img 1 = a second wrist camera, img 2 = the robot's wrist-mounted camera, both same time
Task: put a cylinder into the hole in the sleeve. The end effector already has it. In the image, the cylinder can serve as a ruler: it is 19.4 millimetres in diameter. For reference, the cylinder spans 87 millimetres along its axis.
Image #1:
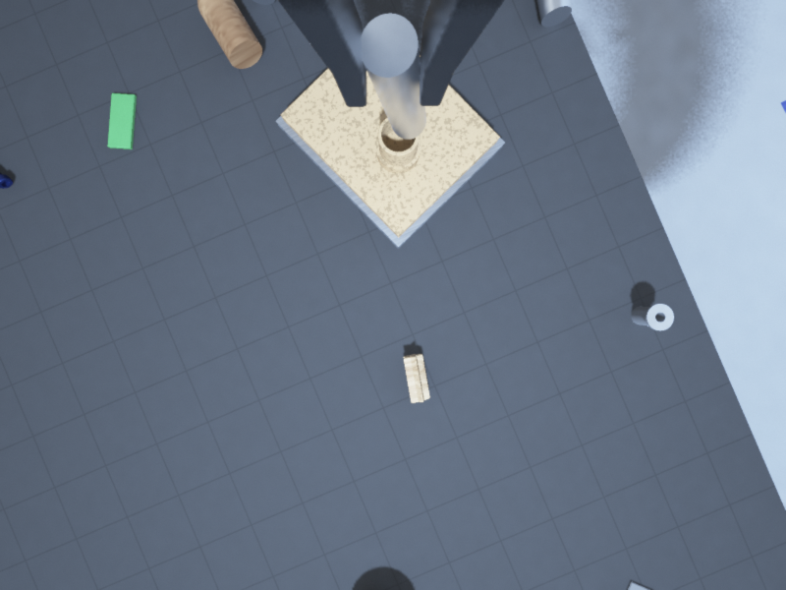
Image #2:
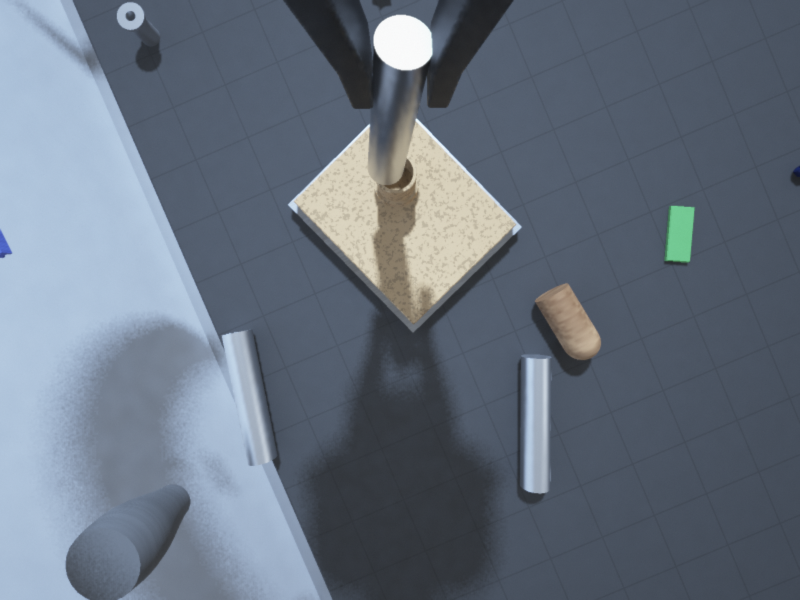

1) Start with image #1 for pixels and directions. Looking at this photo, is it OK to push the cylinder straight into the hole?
Not yet. Swing the cylinder's rear end 6° to the right and 9° away from the viewer, pivoting on its bottom. Move the cylinder 5.2 mm to the left and 2.2 mm toward the viewer. Then slide it straight in.
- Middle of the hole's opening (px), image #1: (398, 134)
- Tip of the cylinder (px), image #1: (408, 120)
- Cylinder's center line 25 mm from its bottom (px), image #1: (404, 106)
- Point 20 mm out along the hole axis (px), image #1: (399, 119)
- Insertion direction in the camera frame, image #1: [0.01, 0.00, 1.00]
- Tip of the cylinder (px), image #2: (385, 168)
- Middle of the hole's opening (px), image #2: (395, 172)
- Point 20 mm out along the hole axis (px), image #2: (395, 160)
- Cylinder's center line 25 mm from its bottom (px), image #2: (389, 143)
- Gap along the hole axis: 13.8 mm
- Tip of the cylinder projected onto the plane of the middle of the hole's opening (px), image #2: (386, 175)
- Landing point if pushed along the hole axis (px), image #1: (407, 131)
